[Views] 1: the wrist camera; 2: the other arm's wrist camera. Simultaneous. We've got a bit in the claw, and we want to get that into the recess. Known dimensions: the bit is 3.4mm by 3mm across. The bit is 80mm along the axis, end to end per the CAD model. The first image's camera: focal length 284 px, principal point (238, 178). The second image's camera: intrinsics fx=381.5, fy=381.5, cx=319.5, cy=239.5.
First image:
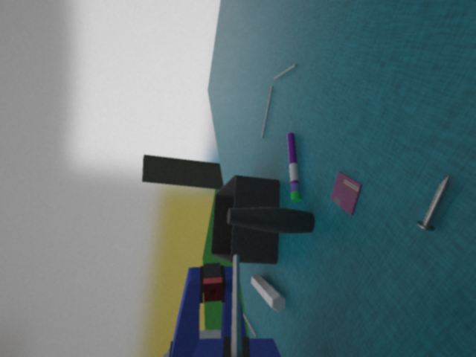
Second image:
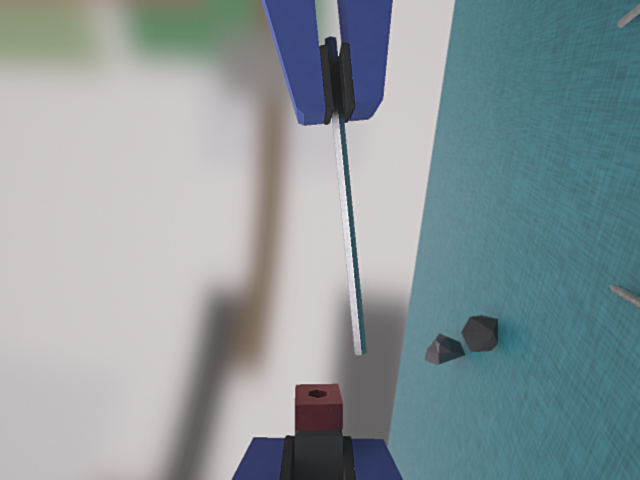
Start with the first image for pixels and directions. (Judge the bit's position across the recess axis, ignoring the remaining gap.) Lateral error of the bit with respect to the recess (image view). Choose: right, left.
Right
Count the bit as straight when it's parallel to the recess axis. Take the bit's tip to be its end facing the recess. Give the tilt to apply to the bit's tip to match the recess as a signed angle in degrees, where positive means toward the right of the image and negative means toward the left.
-6°
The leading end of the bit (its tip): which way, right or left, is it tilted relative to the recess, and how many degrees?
Right, 6°
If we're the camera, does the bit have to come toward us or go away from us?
away from us
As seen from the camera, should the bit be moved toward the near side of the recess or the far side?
far
